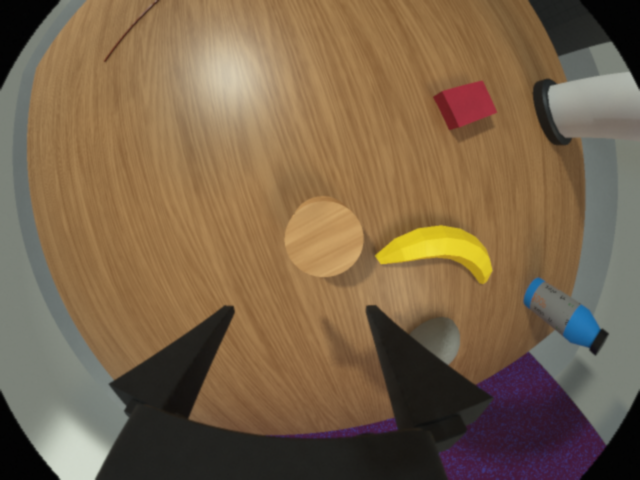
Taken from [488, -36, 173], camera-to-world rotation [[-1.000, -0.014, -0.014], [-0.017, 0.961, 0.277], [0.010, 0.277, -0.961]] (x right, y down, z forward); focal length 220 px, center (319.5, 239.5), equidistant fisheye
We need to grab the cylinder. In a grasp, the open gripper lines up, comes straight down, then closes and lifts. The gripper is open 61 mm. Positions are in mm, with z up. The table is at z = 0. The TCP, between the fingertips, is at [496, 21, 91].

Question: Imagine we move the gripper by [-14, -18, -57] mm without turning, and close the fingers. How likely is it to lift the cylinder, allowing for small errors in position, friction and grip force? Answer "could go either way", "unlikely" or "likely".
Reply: likely
